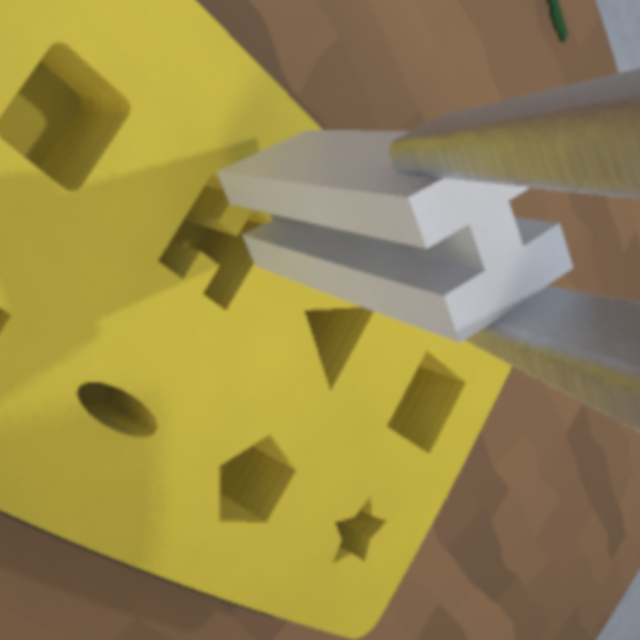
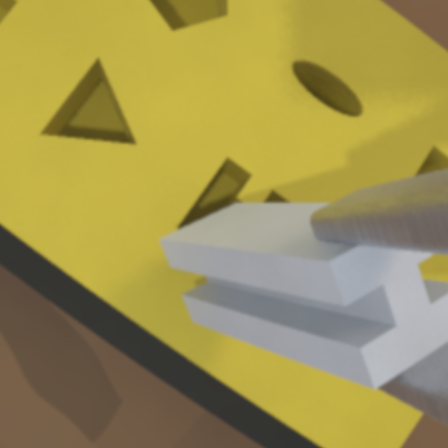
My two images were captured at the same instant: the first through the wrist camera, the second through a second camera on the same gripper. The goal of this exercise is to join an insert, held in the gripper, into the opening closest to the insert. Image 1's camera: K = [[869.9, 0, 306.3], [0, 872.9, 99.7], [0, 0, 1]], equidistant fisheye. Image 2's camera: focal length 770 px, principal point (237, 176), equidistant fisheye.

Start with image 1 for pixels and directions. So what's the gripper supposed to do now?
Tilt the insert's tail end 16.9° away from the viewer, pivoting on its tip. Roll it 30.7° anticlockwise, as seen from its tail end. Shift the insert 14.0 mm toward the bottom of the picture and 4.4 mm toward the viewer. Then slide it straight in.
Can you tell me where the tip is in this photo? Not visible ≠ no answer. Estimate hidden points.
(280, 197)
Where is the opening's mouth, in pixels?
(219, 243)
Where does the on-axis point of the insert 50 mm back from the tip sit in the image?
(390, 217)
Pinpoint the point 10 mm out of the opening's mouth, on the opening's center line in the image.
(244, 251)
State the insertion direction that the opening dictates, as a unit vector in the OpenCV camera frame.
[-0.65, -0.05, 0.75]
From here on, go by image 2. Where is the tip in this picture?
(215, 261)
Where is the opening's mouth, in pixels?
(237, 217)
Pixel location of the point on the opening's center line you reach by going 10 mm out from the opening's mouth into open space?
(243, 215)
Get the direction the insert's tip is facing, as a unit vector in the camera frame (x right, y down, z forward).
[-0.42, 0.03, 0.91]
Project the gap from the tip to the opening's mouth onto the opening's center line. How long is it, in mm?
12.4 mm
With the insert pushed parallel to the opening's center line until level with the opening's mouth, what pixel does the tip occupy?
(209, 262)
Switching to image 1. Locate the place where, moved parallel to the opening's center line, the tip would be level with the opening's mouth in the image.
(248, 190)
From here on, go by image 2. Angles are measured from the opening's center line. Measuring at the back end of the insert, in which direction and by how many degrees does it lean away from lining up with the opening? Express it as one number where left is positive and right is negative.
-16.3°
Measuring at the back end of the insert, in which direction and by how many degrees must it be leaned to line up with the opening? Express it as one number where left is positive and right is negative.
+16.3°
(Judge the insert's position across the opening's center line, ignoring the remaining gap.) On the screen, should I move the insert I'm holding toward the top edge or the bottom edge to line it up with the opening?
top
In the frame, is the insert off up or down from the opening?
down
